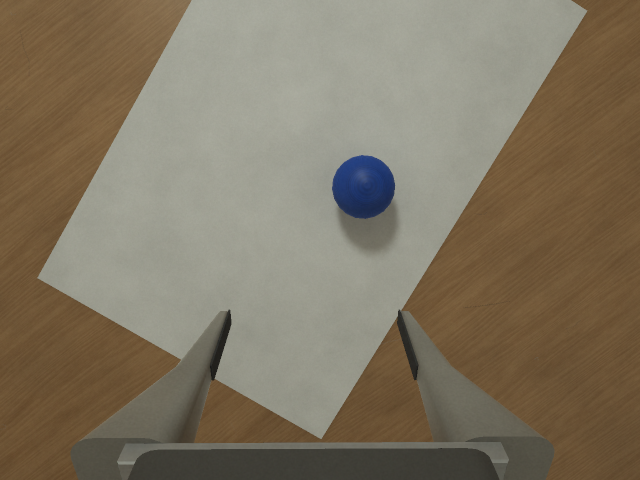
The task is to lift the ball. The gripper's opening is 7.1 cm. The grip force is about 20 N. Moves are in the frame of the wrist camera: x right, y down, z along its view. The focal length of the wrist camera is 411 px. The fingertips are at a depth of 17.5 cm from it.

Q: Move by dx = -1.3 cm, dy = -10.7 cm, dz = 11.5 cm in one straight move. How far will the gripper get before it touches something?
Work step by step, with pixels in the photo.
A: Path of the gripper's tip: [314, 316] to [298, 134]
Height above the table: 12.1 cm to -0.2 cm
After 10.1 cm, a finger hits the ball at [364, 185].
Answer: About 10.1 cm
